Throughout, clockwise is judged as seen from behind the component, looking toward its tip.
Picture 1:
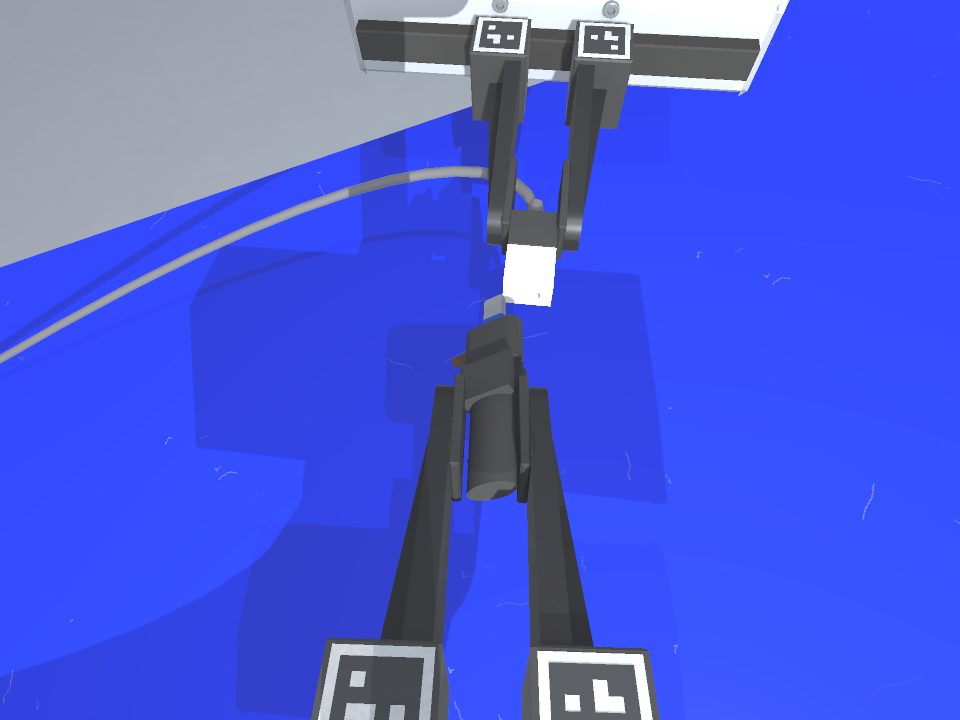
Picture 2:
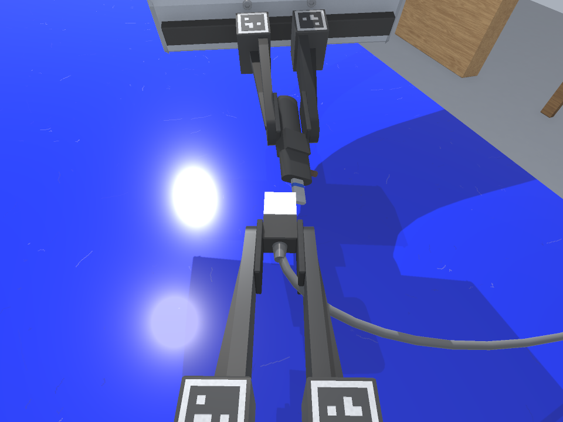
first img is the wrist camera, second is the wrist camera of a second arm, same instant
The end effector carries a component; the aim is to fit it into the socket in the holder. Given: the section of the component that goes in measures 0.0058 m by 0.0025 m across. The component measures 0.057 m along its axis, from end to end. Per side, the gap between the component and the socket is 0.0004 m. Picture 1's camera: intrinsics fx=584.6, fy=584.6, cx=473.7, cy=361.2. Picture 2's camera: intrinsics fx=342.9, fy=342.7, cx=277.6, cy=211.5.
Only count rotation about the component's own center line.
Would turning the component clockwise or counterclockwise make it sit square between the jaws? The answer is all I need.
Clockwise
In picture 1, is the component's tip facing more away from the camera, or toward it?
Away
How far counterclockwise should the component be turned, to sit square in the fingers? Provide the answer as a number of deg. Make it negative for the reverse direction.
-31
